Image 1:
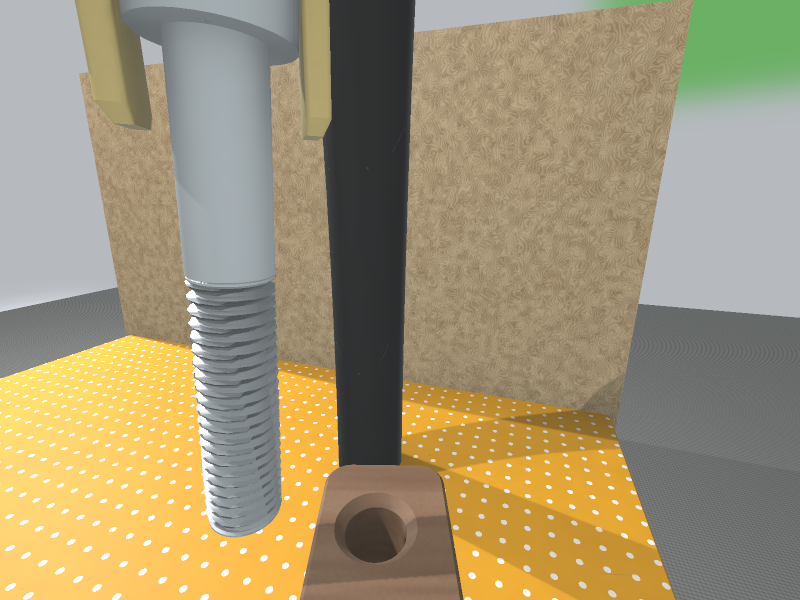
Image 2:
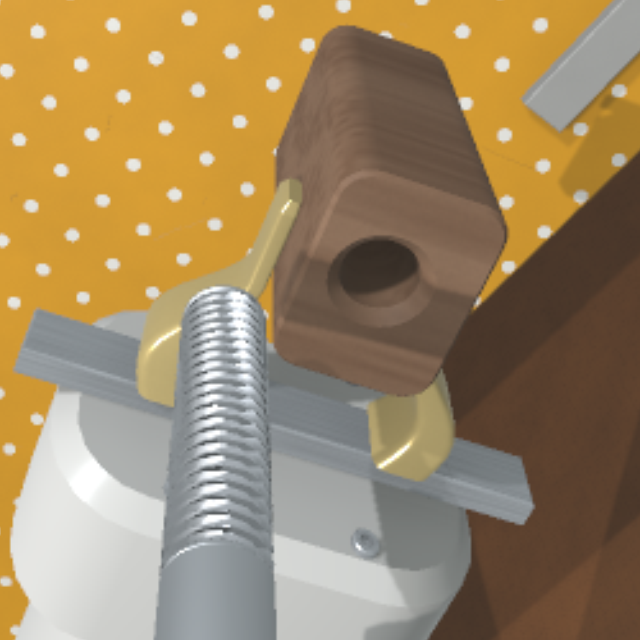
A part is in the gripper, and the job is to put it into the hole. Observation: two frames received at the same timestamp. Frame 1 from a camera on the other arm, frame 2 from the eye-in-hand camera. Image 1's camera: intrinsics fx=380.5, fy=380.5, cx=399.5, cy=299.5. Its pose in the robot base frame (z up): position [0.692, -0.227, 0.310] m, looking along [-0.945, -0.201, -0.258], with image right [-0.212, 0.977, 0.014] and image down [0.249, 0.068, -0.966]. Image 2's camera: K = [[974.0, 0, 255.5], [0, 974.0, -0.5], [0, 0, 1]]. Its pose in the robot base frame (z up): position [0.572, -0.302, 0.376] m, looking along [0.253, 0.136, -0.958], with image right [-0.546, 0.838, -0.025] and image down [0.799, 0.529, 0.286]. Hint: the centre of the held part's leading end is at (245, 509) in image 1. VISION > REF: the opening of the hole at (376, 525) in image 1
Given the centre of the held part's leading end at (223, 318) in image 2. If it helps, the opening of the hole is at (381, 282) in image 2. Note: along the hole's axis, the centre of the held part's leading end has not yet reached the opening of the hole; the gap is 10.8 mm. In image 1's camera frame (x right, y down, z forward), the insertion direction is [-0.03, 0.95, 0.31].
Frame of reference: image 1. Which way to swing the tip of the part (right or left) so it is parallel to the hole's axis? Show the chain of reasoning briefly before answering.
Tip at (245, 509)
50 mm back along its center line: (228, 211)
If it were straight, that would be at (210, 211)
The difference has a component of 16.8 px right
At about 8.2 px/mm, that's 16.8 / 8.2 = 2.0 mm
Its back end leans asin(2.0 / 50) = 2° that way, so its tip points left
Answer: Right
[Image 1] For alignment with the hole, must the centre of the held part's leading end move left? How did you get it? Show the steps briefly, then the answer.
Tip at (245, 509), hole at (376, 525)
Gap along the axis ≈ 10.8 mm
Pushed straight in, it lands at (251, 555)
Its miss has a component of 126.9 px left
Scale that way ≈ 5.49 px/mm
Offset = 126.9 / 5.49 = 23.1 mm
Answer: No
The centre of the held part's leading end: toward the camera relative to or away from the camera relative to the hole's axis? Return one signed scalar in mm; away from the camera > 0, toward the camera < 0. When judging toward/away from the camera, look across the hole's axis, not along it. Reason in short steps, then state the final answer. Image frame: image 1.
Image 1: tip at (245, 509), hole at (376, 525)
Image 2: tip at (223, 318), hole at (381, 282)
Let g be the gap along the axis, d the offset away from image 1's camera, and s the offset to the right in image 1
s ≈ -23.1 mm
In image 1 it looks 2.7 mm out along the axis: 0.66 g + 0.74 d + 0.15 s = 2.7
In image 2 it looks 2.2 mm out along the axis: 0.59 g - 0.77 d + 0.23 s = 2.2
Solving: g = 10.9 mm, d = -1.4 mm
Answer: -1.4
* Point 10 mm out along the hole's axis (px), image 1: (376, 485)
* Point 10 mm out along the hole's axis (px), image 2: (387, 325)
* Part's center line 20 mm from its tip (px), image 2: (221, 425)
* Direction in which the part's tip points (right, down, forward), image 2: [-0.01, -0.34, 0.94]
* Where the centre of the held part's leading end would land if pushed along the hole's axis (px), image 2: (227, 272)
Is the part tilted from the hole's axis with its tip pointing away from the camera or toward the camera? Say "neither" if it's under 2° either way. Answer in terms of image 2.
neither
